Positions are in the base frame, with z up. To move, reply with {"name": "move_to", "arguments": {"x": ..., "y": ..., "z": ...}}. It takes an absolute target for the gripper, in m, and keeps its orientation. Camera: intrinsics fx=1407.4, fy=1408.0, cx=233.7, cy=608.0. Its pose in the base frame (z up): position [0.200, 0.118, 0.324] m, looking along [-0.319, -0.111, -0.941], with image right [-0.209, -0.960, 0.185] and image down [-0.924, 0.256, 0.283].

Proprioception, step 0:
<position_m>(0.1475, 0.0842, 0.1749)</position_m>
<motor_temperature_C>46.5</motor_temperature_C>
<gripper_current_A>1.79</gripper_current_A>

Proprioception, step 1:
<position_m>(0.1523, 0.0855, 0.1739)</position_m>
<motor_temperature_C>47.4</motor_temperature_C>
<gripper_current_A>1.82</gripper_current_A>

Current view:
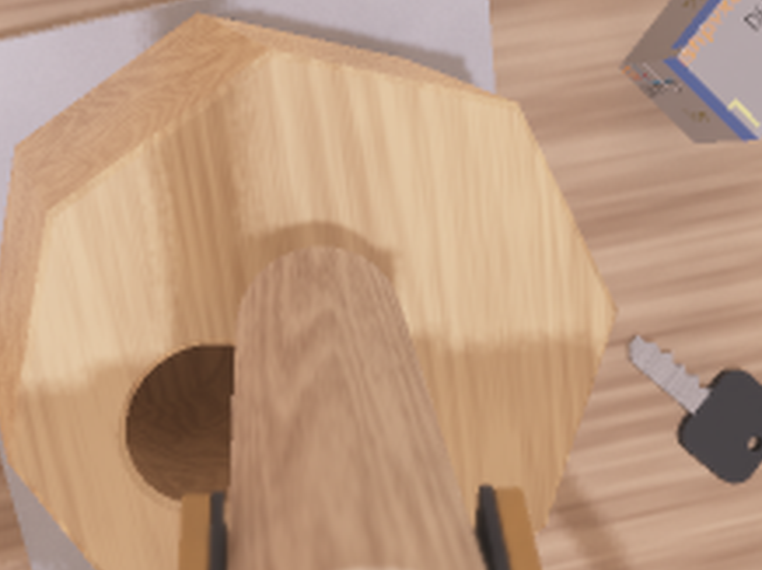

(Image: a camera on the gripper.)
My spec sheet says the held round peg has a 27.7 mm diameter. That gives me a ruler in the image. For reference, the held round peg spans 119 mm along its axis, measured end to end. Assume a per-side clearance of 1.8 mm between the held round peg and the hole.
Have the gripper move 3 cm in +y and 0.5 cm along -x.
{"name": "move_to", "arguments": {"x": 0.1473, "y": 0.1155, "z": 0.1739}}
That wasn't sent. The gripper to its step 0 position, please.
{"name": "move_to", "arguments": {"x": 0.1475, "y": 0.0842, "z": 0.1749}}
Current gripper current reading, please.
1.82 A
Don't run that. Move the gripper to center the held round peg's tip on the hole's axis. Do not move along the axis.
{"name": "move_to", "arguments": {"x": 0.1326, "y": 0.1043, "z": 0.1699}}
